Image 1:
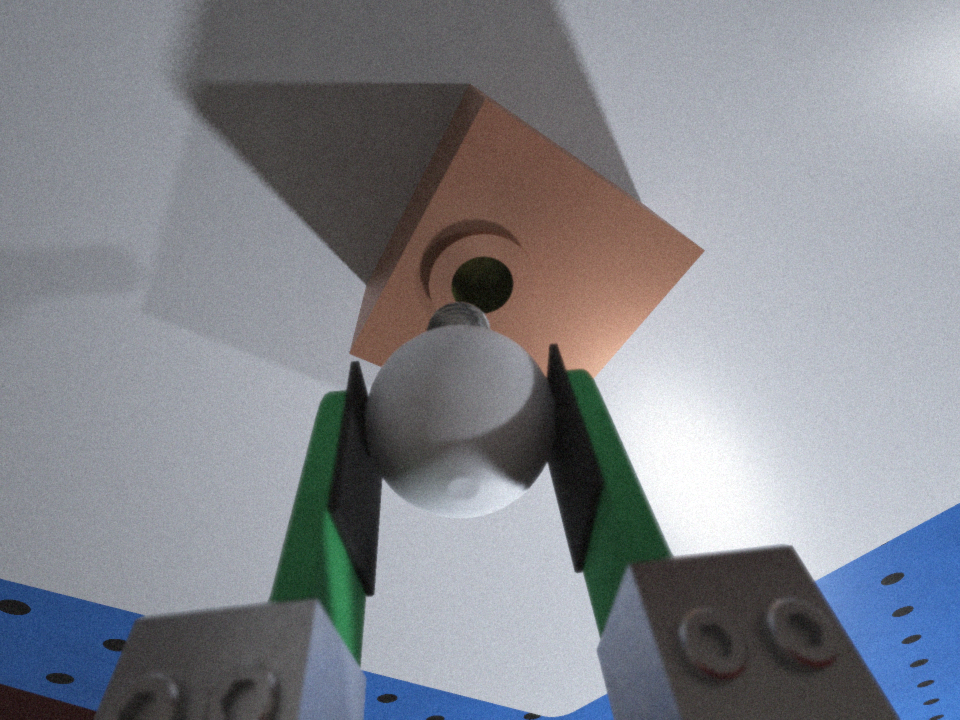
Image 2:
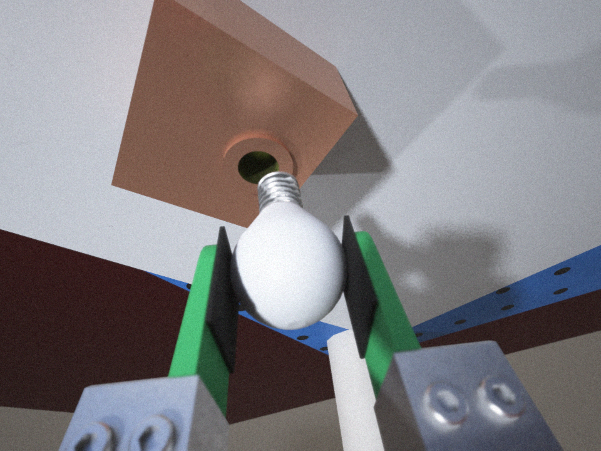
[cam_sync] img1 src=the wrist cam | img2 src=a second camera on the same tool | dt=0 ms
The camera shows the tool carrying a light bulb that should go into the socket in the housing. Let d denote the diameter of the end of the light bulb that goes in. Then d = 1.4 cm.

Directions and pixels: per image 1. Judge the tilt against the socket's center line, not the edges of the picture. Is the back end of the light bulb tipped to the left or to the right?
left
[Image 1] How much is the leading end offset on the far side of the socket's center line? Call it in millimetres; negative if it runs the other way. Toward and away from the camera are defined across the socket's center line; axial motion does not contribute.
2.4
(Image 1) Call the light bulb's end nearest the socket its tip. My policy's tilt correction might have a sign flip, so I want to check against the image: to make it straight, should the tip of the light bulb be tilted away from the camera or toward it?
The tip should be tilted toward the camera.
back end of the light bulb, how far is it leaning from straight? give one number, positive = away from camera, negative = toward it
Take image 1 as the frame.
-3°
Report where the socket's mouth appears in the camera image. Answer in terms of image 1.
(482, 286)
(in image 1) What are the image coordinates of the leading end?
(458, 329)
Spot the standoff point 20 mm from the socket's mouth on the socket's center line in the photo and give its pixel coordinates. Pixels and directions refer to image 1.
(491, 327)
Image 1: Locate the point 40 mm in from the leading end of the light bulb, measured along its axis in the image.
(462, 453)
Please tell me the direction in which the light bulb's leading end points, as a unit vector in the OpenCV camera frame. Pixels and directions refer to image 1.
[-0.05, -0.52, 0.85]
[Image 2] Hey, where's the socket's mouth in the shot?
(258, 168)
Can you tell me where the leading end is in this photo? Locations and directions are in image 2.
(278, 186)
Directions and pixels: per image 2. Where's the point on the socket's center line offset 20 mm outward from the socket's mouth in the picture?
(259, 206)
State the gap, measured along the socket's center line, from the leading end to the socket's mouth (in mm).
14.4 mm
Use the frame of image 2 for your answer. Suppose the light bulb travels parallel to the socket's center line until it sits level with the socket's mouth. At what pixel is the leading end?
(276, 160)
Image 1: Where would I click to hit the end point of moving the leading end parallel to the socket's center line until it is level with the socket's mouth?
(455, 299)
